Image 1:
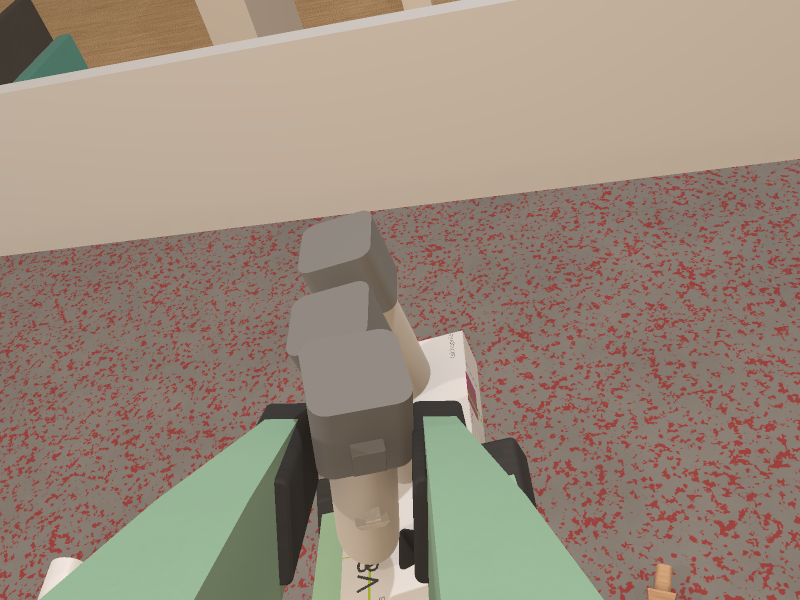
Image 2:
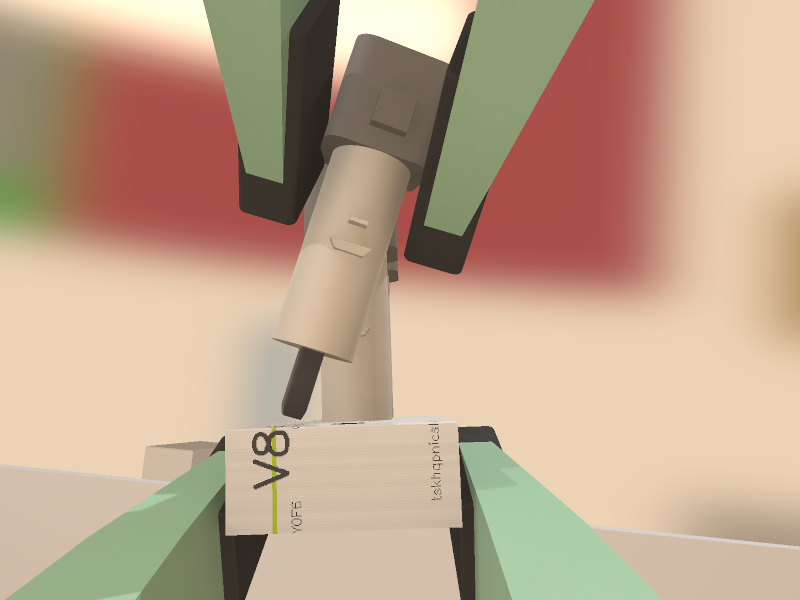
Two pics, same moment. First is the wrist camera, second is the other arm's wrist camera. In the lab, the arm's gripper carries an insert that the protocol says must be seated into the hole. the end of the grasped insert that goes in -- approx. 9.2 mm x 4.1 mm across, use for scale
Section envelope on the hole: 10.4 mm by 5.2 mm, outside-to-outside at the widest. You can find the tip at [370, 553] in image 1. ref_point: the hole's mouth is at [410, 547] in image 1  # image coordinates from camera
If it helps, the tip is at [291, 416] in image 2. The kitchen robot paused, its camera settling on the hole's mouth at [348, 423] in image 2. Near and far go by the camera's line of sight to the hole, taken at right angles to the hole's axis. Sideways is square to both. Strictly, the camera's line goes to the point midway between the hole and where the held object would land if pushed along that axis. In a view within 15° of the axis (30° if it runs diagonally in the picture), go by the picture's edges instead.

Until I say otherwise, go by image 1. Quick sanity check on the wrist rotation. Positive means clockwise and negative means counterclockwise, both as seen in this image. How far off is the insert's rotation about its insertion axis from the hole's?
-12°
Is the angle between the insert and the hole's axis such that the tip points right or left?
Left
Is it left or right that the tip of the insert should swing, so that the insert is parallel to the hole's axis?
Right
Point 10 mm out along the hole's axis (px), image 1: [396, 527]
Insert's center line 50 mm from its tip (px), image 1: [359, 426]
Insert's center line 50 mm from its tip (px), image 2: [375, 152]
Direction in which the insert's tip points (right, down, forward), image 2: [-0.29, 0.95, -0.14]
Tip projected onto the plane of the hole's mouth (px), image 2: [291, 425]
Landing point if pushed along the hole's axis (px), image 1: [372, 556]
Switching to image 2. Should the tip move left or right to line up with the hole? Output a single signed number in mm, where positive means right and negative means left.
9.9
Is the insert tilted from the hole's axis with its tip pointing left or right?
Left
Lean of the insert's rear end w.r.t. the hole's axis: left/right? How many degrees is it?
Right, 19°
